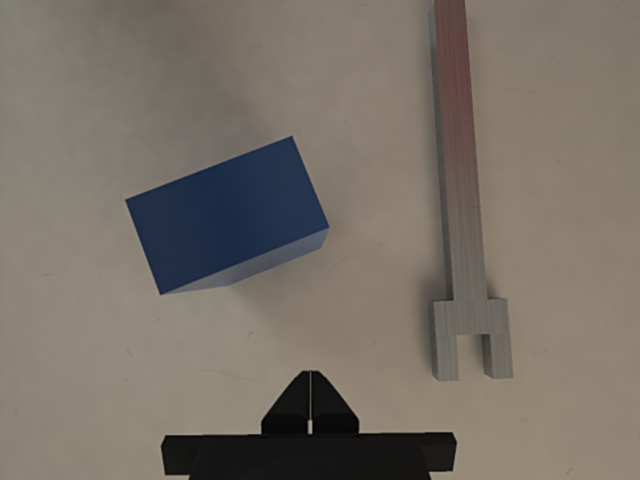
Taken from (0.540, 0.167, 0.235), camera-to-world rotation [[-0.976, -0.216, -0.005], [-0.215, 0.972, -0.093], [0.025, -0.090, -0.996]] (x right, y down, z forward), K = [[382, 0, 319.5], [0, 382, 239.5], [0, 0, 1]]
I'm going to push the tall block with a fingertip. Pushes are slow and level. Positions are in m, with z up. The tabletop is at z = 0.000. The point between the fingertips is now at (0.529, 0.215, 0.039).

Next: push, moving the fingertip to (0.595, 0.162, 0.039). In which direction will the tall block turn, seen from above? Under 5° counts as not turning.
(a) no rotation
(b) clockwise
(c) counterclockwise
b

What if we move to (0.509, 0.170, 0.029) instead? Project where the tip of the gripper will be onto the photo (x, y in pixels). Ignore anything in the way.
(365, 291)

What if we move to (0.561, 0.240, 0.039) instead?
(236, 410)
